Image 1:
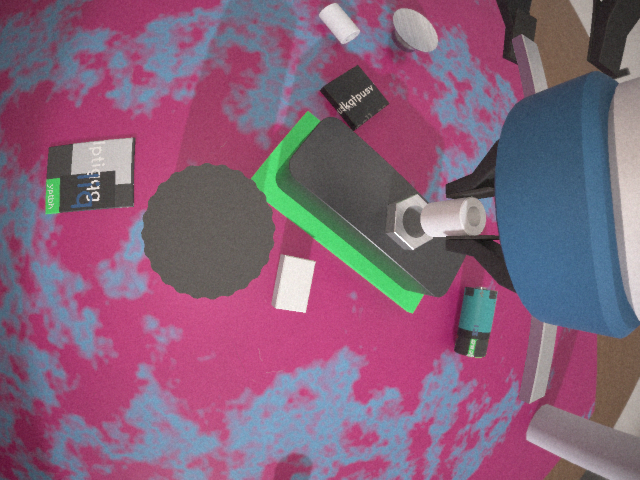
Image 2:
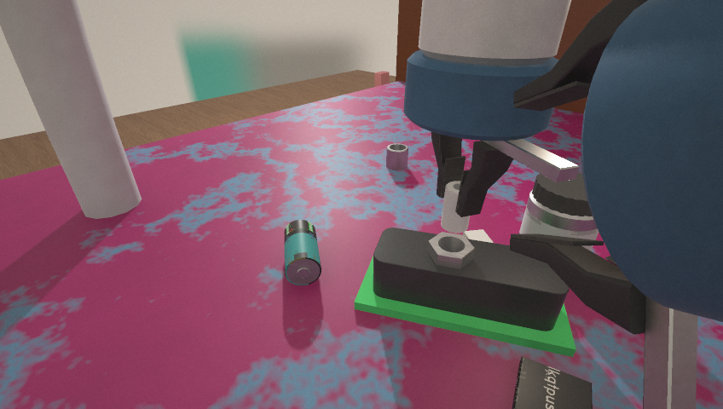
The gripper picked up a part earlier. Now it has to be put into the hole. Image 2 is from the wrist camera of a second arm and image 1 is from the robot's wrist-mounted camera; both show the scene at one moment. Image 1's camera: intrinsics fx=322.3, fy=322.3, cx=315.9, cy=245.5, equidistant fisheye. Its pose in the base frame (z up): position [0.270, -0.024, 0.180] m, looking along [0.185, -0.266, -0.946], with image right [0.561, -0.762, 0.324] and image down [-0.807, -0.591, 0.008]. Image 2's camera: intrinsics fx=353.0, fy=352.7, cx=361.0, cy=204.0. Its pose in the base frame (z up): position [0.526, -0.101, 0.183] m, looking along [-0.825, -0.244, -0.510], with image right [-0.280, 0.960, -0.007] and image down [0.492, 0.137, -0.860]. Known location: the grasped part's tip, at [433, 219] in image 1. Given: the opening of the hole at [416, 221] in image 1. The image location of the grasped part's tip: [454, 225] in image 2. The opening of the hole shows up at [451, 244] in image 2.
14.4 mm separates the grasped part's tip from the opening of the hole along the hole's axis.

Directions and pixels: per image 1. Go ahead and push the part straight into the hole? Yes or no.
Yes. It's lined up and straight, so slide it straight in.
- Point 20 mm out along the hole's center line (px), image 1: [441, 219]
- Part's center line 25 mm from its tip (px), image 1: [471, 216]
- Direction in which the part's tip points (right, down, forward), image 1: [-0.32, -0.02, 0.95]
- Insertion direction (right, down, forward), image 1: [-0.32, -0.01, 0.95]
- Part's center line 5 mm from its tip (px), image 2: [455, 218]
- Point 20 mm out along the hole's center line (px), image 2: [455, 217]
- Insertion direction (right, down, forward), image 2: [0.01, 0.86, 0.51]
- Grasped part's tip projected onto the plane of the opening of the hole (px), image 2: [451, 244]
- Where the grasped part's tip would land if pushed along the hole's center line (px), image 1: [416, 221]
